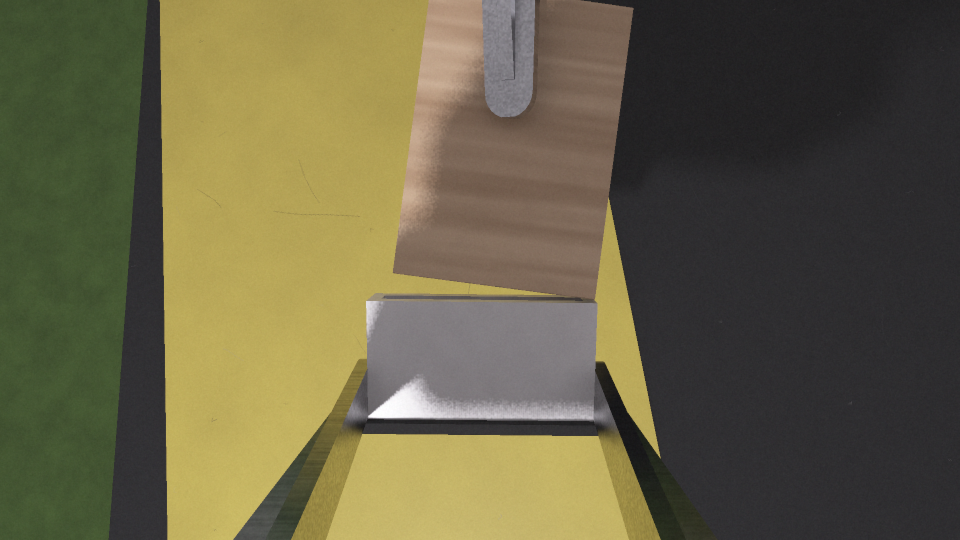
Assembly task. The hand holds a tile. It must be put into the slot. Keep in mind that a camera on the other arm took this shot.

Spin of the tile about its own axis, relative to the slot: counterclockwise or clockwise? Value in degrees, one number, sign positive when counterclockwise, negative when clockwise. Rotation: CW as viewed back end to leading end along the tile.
+1
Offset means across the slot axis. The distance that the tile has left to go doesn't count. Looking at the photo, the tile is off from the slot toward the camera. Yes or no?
Yes
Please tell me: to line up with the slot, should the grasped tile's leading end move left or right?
left
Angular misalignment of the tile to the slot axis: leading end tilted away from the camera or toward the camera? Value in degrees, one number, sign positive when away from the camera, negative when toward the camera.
-7
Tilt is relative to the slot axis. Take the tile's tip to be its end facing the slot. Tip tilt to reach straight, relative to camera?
7° away from the camera.
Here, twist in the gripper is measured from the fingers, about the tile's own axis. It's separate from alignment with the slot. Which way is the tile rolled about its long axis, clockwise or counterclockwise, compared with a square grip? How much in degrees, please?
22° counterclockwise
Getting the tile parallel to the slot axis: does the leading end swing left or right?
right
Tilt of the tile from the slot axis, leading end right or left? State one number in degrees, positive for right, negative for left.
-7
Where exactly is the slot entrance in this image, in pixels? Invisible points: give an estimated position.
x=482, y=298
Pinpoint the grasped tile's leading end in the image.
x=493, y=286
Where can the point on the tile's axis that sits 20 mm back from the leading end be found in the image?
x=505, y=202
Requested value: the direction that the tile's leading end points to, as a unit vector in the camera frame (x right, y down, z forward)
[-0.13, 0.99, 0.00]
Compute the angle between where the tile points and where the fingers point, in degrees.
11
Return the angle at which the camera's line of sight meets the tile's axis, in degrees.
88
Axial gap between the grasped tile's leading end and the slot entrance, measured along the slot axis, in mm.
3.2 mm
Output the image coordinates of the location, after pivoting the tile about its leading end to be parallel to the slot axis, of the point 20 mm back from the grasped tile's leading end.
x=494, y=200
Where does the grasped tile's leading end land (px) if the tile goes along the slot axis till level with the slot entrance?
x=493, y=299
